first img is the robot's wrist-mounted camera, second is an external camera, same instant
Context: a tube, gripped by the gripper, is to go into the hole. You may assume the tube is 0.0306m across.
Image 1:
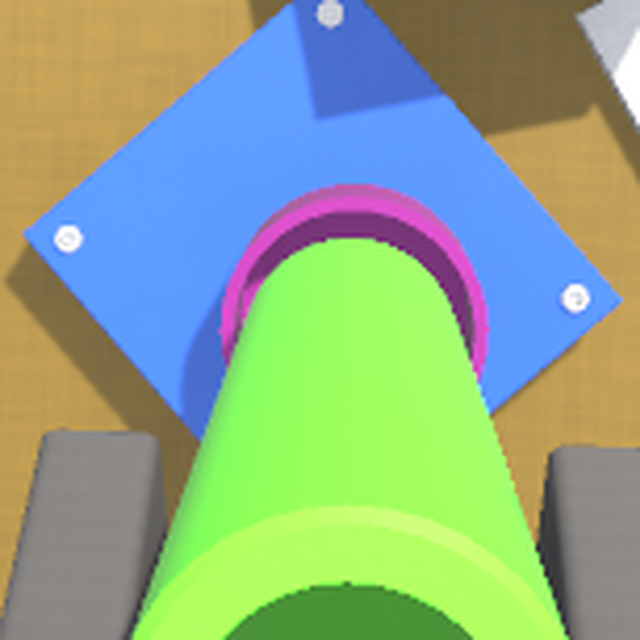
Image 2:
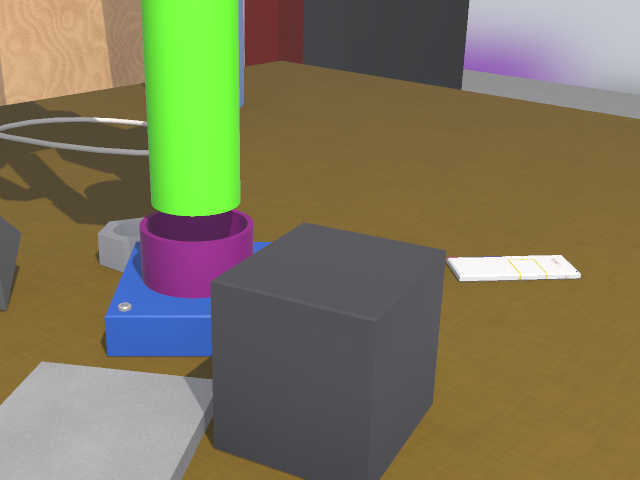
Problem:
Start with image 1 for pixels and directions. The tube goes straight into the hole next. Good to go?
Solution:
Yes. It's lined up and straight, so slide it straight in.
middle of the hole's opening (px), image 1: x=354, y=330
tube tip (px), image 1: x=350, y=345
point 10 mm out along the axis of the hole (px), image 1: x=353, y=344
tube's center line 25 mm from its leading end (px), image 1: x=350, y=386
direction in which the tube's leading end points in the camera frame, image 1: [0.03, -0.01, 1.00]
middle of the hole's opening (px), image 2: x=197, y=223
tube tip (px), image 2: x=196, y=201
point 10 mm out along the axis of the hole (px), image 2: x=196, y=196
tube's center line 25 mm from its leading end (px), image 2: x=194, y=130
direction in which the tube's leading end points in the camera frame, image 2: [-0.02, 0.93, 0.36]
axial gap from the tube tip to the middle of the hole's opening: 8 mm
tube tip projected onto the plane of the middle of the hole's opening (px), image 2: x=196, y=222
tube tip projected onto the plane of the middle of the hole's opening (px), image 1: x=350, y=335
